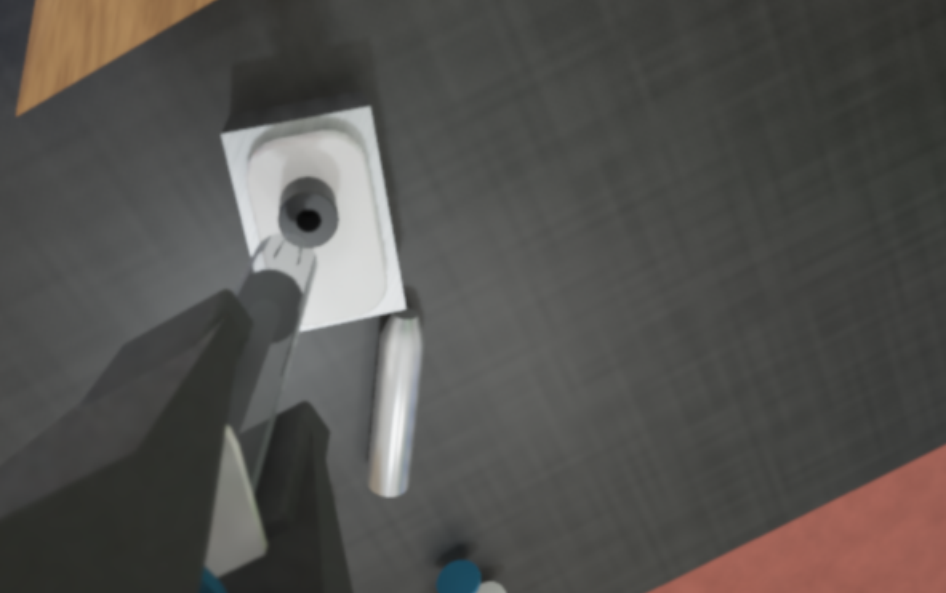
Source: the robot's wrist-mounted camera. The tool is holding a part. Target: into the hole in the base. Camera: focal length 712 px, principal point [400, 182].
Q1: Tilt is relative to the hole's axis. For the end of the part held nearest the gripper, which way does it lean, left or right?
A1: left

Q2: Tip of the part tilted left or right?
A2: Right

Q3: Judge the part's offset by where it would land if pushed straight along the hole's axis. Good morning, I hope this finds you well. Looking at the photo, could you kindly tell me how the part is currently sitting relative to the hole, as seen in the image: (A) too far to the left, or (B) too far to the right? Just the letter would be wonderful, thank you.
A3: A

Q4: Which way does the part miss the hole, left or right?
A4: left

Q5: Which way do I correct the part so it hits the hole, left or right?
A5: right

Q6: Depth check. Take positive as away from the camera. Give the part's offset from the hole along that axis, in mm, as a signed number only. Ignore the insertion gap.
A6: +2

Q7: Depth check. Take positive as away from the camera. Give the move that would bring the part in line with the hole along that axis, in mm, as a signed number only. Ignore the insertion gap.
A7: -2
